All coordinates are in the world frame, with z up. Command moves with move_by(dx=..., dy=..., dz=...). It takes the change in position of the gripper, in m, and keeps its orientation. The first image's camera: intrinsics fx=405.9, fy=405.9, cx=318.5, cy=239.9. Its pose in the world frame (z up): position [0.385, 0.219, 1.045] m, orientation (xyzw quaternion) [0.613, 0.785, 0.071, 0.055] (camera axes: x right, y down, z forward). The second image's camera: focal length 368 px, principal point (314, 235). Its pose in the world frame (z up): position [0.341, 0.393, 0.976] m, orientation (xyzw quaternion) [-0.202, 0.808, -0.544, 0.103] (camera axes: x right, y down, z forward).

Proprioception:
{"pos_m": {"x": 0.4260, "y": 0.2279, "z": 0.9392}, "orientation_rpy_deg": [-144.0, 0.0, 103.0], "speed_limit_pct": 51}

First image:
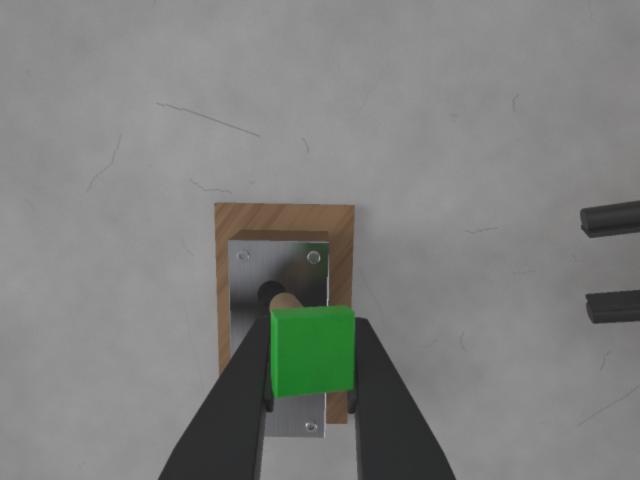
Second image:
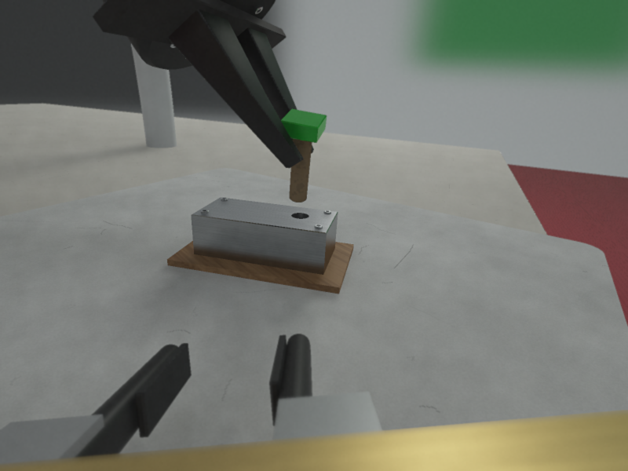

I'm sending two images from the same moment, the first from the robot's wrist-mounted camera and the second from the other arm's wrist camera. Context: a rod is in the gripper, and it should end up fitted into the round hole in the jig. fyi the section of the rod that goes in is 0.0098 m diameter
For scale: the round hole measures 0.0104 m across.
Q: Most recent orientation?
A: [-144.0, 0.0, 103.0]

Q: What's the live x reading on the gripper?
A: 0.4260

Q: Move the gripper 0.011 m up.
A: move_by(dx=0.0000, dy=0.0000, dz=0.0110)
